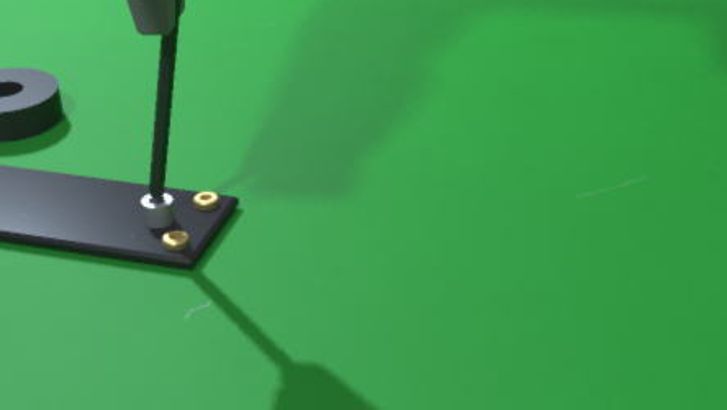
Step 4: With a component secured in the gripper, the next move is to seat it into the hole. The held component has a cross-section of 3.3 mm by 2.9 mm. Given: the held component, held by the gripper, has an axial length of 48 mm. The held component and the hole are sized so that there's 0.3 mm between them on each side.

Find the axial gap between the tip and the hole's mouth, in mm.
1.3
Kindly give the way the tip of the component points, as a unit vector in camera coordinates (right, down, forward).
[-0.18, 0.79, 0.58]
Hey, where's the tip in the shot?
(156, 195)
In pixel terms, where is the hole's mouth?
(156, 200)
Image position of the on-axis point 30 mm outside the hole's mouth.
(140, 69)
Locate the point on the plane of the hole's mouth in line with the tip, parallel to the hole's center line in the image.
(156, 200)
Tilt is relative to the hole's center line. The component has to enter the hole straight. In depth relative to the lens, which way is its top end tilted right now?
Toward the lens
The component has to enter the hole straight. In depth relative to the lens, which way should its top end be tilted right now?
Away from the lens
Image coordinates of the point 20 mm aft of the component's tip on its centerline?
(163, 111)
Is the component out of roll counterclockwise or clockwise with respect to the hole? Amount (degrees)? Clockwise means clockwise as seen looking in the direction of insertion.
Hard to tell from this view: somewhere between 1° counterclockwise and 50° counterclockwise. I'd look again from closer, or from another side.
